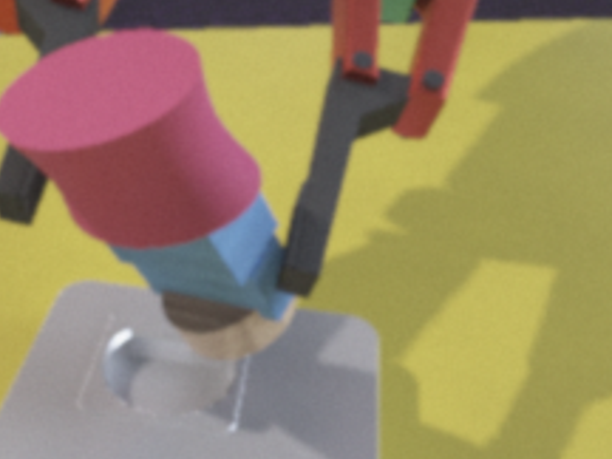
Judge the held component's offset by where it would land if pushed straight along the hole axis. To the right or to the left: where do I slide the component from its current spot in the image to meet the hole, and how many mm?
To the left, 16 mm
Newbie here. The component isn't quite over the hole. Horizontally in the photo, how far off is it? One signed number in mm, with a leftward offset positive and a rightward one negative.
-16 mm
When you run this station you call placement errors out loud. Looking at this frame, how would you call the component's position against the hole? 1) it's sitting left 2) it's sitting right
2
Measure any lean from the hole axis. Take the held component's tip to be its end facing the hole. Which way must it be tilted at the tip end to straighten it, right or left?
left
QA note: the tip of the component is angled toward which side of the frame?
Right
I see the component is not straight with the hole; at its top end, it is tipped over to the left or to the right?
It is tipped to the left.
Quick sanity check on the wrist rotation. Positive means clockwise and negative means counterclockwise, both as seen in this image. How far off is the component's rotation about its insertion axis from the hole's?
25°
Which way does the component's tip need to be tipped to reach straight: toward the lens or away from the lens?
Toward the lens, by 11°.
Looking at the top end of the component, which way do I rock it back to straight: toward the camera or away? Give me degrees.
Away from the camera, 11°
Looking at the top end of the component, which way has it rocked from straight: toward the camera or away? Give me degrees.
Toward the camera, 11°
